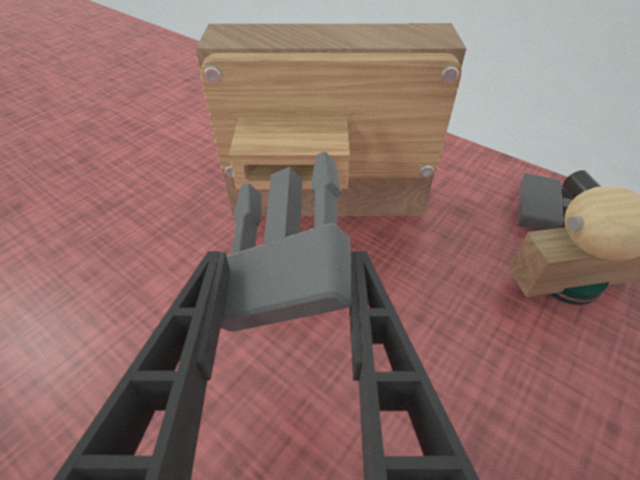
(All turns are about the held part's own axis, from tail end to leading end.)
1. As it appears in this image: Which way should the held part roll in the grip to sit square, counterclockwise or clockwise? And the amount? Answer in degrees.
Clockwise, 31°

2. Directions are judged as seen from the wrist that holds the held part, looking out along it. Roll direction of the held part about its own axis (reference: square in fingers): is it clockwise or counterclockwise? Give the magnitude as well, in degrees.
Counterclockwise, 31°
